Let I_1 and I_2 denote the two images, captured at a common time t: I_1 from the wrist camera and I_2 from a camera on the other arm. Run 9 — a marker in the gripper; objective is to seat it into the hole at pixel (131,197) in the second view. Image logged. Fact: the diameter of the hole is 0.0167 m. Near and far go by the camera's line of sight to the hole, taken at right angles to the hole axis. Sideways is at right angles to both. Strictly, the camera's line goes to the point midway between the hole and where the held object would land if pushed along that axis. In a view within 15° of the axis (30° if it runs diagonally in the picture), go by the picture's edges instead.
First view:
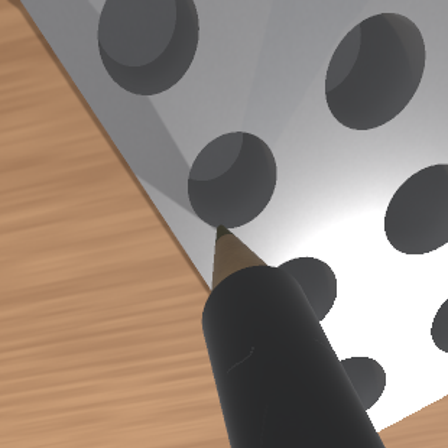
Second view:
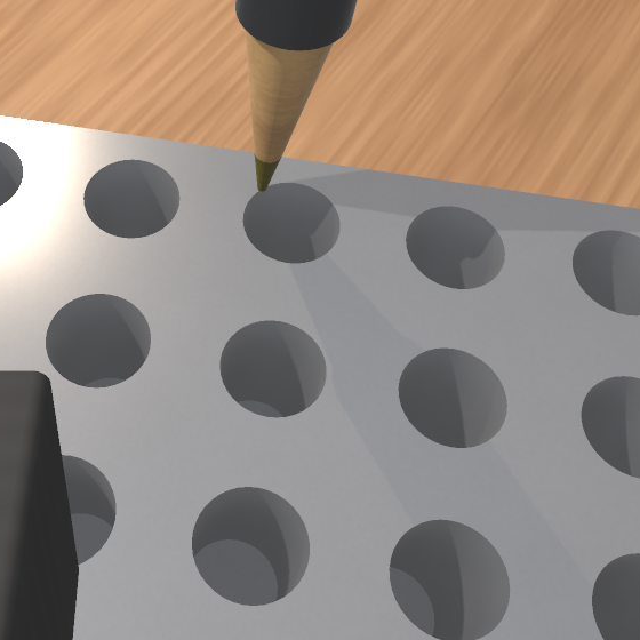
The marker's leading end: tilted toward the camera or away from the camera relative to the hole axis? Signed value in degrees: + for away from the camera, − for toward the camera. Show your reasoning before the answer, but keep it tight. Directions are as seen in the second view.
Leading end at (262, 188)
30 mm back along its center line: (286, 52)
If it were straight, that would be at (286, 58)
The difference has a component of 5.5 px away from the camera
At about 5.18 px/mm, that's 5.5 / 5.18 = 1.1 mm
Its back end leans asin(1.1 / 30) = 2° that way, so its leading end points toward the camera
So: -2
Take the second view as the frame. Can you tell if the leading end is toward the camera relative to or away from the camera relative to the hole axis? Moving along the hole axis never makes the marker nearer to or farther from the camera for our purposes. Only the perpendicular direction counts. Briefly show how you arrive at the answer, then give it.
The second view: leading end at (262, 188), hole at (131, 197)
The first view: leading end at (220, 229), hole at (297, 296)
Let g be the gap along the axis, d the offset away from the second view's camera, and s the offset to the right in the second view
s ≈ 22.5 mm
In the second view it looks 0.9 mm out along the axis: 0.59 g + 0.8 d - 0.11 s = 0.9
In the first view it looks -5.4 mm across the axis (right is positive): -1.0 d - 0.07 s = -5.4
Solving: g = 0.5 mm, d = 3.8 mm
So: Away
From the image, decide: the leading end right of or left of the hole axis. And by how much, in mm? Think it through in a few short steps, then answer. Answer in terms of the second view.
Leading end at (262, 188), hole at (131, 197)
Gap along the axis ≈ 0.4 mm
Pushed straight in, it lands at (261, 189)
Its miss has a component of 128.9 px right
Scale that way ≈ 5.73 px/mm
Offset = 128.9 / 5.73 = 22.5 mm
So: 22.5 mm right
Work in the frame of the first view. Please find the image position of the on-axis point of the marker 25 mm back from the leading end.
(240, 282)
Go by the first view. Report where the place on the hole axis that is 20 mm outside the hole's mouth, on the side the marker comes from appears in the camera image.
(323, 340)
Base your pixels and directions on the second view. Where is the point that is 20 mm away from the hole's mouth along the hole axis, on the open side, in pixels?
(128, 118)
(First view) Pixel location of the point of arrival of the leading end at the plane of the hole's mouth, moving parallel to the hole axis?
(220, 228)
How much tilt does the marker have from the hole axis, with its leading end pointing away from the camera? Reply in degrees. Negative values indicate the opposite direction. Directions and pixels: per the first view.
0
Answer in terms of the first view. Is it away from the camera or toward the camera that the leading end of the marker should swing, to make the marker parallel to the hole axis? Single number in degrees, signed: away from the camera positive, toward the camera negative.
0
